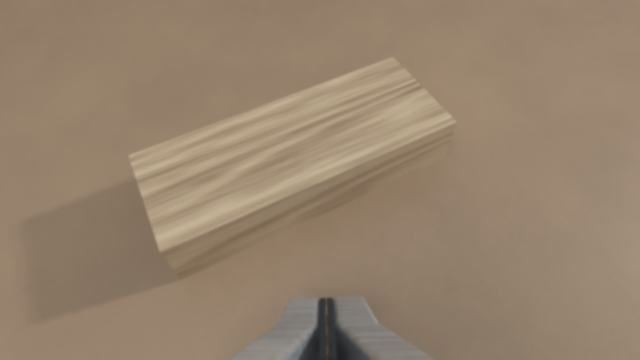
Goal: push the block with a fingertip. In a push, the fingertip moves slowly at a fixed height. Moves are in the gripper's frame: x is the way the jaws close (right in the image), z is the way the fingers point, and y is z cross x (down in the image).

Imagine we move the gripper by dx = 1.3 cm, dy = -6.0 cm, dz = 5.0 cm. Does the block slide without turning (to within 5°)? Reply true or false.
false

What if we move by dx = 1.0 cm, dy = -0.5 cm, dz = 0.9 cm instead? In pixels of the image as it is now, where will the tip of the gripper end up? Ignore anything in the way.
[360, 308]
